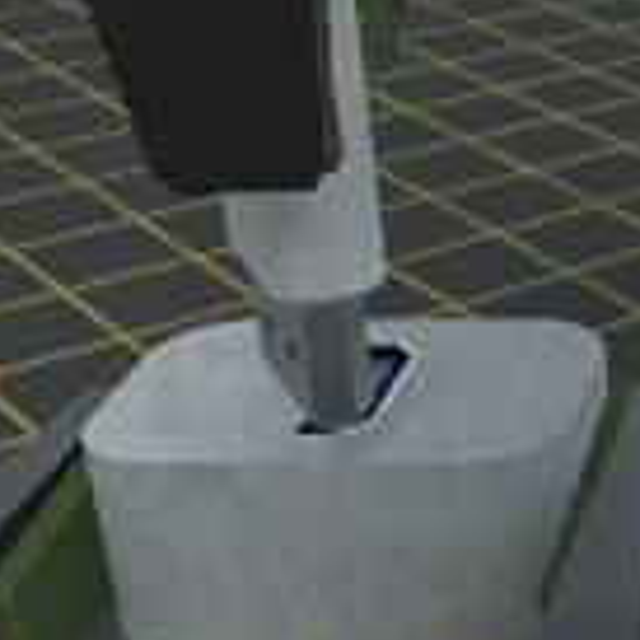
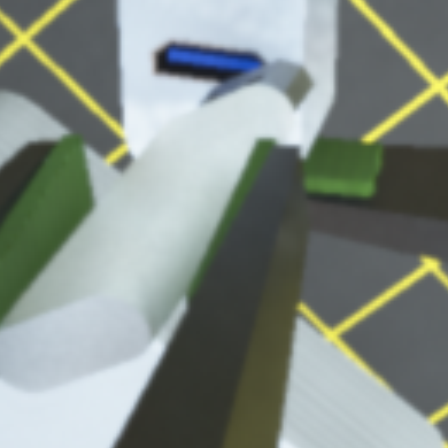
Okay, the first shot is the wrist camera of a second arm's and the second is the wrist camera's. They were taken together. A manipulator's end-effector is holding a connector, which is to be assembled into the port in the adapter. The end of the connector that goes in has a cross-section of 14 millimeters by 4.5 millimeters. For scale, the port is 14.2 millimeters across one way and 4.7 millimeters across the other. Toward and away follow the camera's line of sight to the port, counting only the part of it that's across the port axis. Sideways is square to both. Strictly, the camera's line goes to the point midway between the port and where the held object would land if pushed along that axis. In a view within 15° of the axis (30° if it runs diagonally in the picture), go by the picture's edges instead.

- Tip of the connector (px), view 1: [321, 387]
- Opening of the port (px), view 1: [360, 386]
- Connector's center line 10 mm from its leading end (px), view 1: [304, 250]
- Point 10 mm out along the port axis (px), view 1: [342, 260]
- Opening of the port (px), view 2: [212, 64]
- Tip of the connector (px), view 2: [257, 87]
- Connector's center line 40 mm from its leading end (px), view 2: [103, 295]
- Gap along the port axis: 3.3 mm
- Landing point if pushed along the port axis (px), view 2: [265, 73]
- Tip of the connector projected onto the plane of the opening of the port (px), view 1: [328, 429]
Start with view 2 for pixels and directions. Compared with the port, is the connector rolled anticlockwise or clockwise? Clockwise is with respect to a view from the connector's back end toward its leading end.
Anticlockwise
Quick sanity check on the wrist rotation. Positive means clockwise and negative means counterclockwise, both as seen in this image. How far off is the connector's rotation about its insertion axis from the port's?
-34°
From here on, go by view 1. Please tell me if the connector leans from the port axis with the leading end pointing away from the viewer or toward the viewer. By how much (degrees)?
Toward, 3°
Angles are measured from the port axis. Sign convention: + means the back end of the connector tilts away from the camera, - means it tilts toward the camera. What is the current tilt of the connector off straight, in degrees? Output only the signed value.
+3
